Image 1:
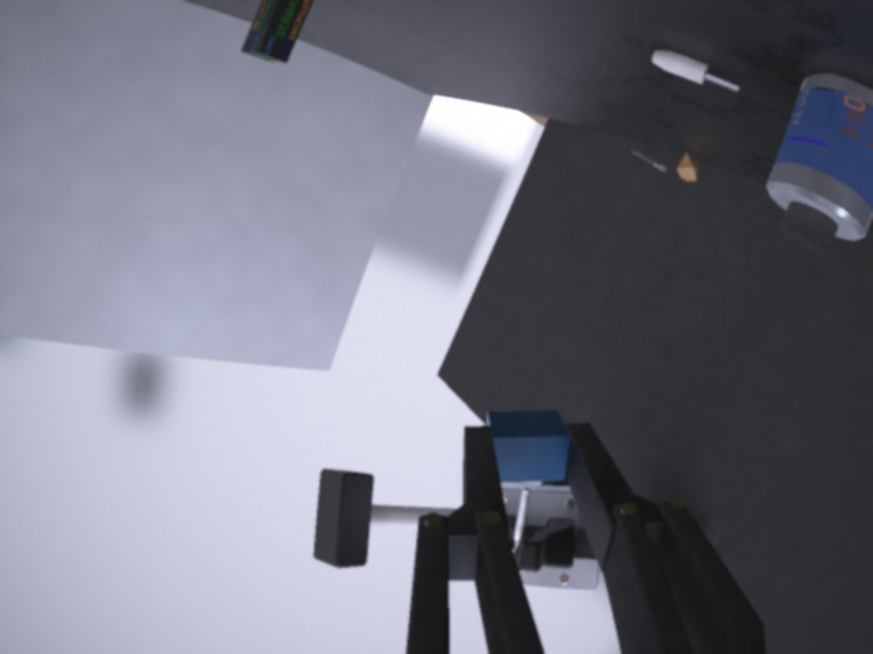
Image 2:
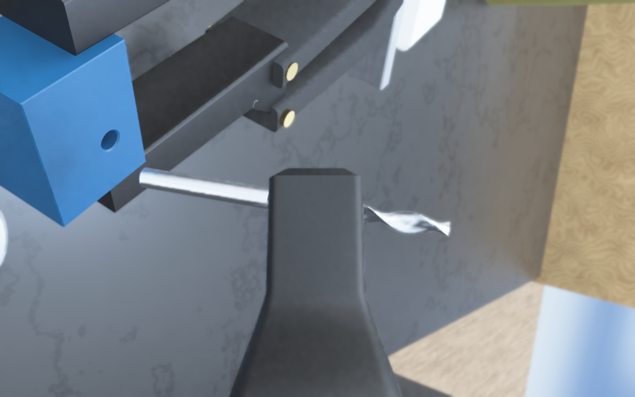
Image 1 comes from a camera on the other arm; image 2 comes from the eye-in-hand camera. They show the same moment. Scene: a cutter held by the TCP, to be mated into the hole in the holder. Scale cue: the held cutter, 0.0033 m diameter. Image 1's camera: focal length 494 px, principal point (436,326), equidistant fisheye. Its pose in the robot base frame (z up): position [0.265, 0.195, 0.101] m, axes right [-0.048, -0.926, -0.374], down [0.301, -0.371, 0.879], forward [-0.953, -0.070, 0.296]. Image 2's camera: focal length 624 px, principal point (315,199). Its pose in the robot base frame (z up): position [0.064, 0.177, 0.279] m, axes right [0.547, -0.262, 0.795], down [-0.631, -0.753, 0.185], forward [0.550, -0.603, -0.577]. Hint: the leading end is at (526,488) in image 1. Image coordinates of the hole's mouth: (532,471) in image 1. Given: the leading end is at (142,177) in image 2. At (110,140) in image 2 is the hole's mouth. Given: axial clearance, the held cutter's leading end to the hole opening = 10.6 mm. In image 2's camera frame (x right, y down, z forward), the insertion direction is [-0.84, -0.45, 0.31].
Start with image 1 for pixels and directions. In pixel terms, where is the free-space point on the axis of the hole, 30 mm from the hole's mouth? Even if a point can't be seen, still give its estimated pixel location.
(525,531)
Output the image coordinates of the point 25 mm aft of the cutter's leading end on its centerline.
(516,545)
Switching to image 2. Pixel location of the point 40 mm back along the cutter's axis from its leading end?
(386,218)
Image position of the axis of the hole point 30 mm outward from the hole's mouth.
(251,222)
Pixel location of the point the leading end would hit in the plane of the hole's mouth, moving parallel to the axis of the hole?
(95,149)
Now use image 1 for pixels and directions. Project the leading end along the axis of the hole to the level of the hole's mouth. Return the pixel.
(529,466)
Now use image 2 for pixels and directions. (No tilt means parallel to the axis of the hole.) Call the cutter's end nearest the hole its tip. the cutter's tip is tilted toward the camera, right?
yes
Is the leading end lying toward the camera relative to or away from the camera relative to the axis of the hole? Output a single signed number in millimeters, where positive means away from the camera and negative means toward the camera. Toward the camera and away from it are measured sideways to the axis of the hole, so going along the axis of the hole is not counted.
-2
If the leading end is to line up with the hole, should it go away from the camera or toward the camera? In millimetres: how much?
away, 2 mm
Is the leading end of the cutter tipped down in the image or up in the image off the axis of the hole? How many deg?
down, 19°
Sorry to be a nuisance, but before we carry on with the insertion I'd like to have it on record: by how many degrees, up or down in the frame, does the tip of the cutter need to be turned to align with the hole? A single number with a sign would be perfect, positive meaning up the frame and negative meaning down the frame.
+19°
